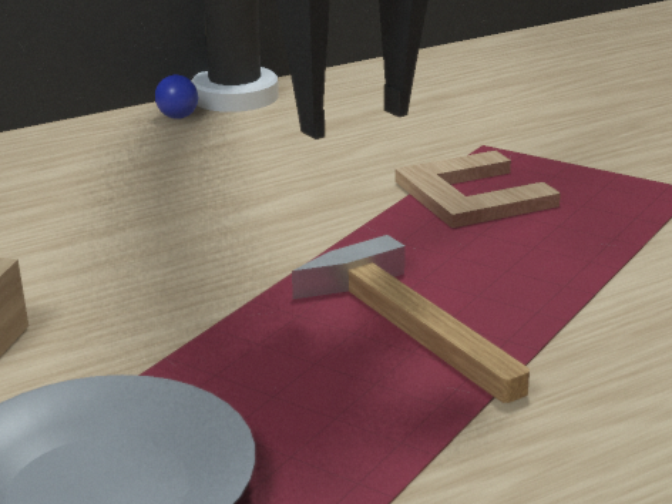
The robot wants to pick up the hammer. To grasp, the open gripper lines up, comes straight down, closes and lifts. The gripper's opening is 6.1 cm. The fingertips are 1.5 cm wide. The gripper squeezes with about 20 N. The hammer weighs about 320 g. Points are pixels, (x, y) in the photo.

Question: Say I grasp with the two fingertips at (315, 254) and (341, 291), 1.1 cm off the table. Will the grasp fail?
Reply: No.
